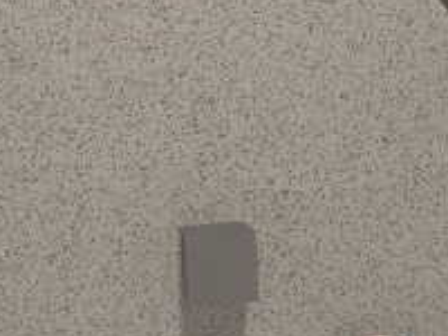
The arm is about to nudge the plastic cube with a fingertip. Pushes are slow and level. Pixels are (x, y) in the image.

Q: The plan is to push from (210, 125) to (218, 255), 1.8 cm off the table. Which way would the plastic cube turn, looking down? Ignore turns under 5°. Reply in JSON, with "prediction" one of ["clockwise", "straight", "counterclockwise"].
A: {"prediction": "straight"}

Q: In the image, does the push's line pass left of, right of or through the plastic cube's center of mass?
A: Through it

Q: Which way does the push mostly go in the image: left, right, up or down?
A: down
